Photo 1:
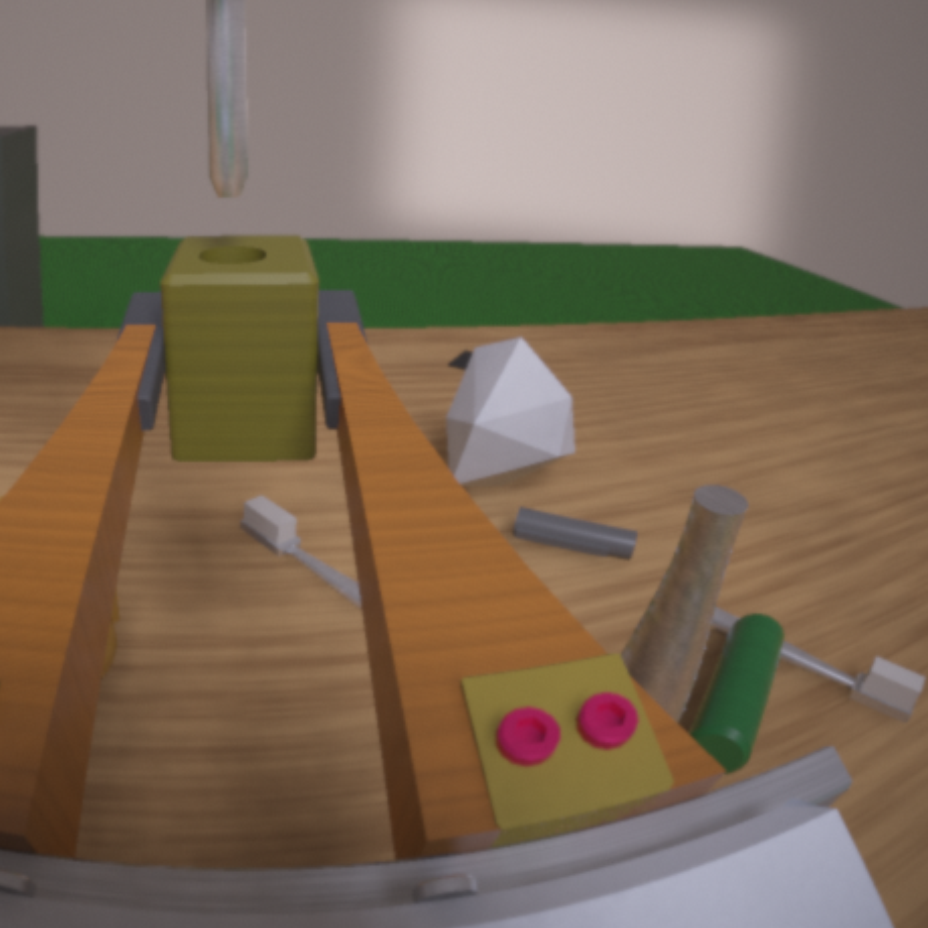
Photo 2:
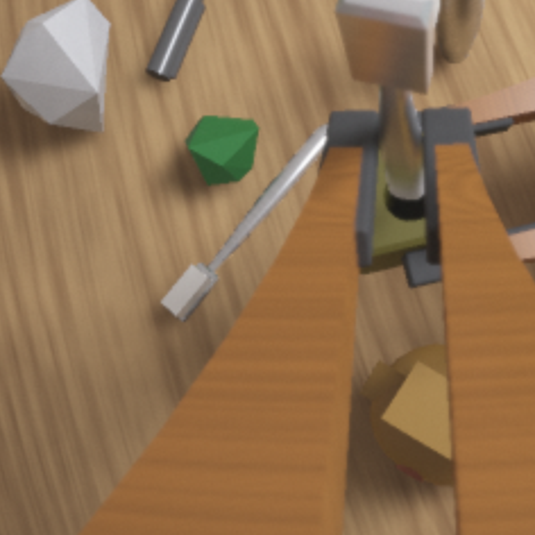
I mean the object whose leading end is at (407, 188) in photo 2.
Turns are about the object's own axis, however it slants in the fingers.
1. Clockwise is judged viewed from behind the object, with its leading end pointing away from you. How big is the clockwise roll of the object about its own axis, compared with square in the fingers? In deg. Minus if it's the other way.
14
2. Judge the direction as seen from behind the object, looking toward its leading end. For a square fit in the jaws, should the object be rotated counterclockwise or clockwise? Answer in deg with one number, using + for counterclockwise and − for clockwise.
14
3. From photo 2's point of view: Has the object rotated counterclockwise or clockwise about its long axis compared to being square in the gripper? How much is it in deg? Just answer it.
14° clockwise
